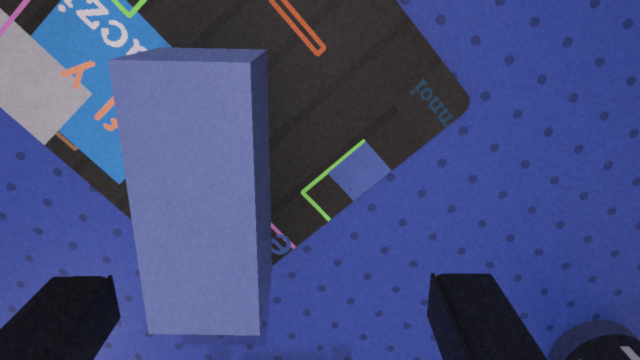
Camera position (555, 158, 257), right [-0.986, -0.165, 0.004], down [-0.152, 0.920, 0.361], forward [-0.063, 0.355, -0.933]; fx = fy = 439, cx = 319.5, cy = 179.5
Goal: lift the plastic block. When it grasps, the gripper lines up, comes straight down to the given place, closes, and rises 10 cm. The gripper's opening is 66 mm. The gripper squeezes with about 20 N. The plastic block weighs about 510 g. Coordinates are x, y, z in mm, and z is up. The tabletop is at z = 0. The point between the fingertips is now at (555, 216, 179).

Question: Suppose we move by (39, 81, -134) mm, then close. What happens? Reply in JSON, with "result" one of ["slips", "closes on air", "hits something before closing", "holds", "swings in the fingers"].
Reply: {"result": "holds"}

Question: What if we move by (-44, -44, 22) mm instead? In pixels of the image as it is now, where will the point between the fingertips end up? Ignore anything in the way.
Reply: (623, 172)
